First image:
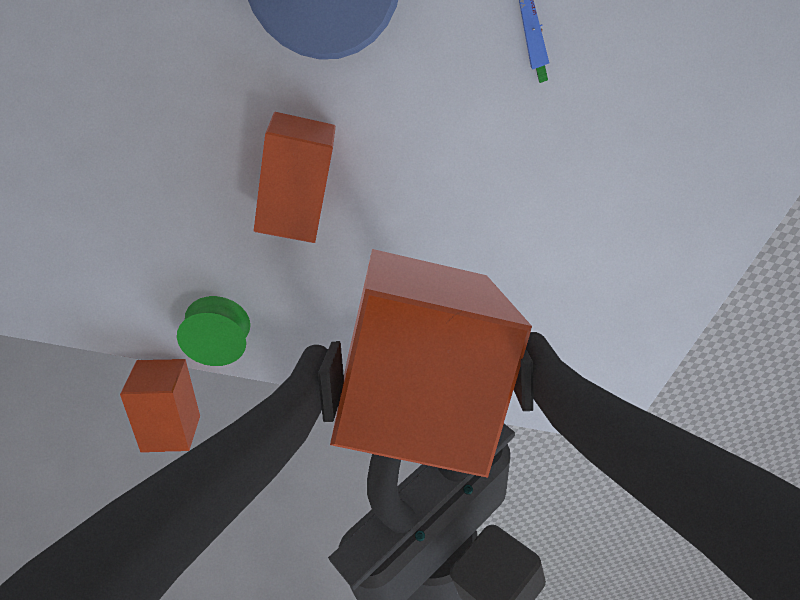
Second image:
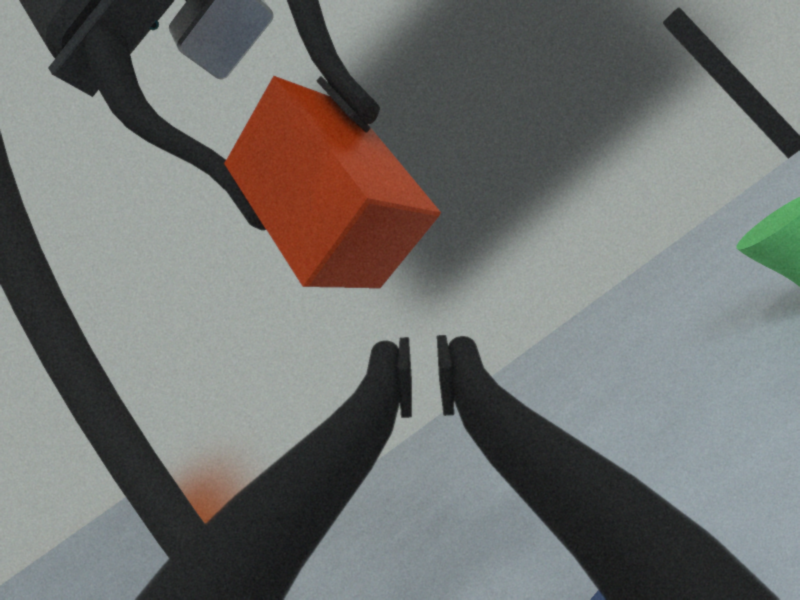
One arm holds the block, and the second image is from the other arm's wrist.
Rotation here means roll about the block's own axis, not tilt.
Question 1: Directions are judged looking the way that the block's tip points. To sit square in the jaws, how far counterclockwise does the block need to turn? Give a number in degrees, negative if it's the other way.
17
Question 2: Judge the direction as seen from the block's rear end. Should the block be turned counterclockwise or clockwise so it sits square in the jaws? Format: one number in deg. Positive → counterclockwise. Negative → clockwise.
17
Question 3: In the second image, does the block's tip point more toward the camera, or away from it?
Toward
